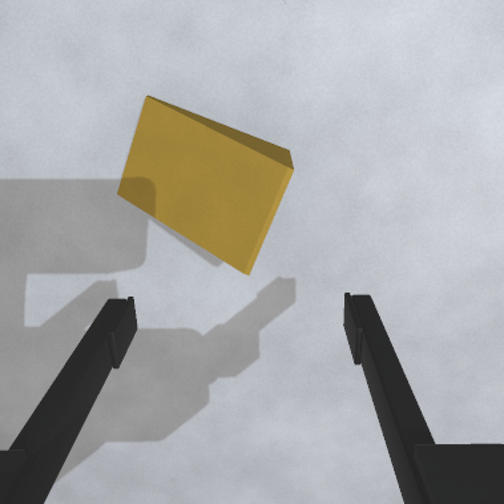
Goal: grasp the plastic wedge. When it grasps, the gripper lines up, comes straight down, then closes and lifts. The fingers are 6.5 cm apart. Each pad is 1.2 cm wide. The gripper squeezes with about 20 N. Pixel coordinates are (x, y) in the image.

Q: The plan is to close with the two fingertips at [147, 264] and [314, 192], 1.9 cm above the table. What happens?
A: It slips out of the fingers as they lift.
